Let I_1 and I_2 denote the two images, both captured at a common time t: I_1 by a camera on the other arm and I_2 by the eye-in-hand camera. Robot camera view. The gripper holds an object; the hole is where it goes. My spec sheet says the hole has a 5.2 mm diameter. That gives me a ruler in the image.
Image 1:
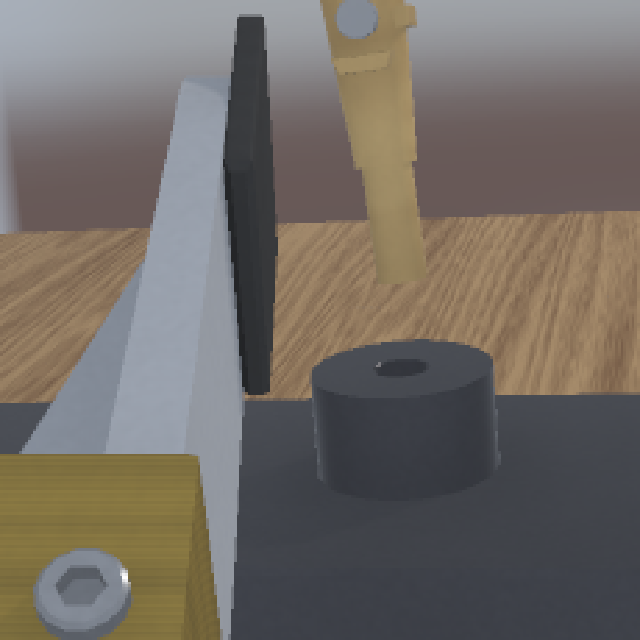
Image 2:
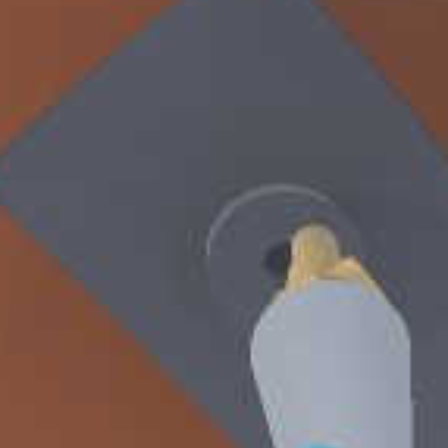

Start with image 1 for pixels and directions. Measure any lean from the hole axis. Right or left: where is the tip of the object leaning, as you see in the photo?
right
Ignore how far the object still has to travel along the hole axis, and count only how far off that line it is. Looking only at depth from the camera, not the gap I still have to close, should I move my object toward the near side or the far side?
Toward the far side.
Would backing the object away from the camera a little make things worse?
No
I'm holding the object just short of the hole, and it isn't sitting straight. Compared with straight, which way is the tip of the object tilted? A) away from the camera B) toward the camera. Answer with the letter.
B
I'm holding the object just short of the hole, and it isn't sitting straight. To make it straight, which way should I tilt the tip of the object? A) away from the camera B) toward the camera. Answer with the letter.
A
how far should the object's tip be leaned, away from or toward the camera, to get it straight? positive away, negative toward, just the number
+9°
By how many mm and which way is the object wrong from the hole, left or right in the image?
0.7 mm right
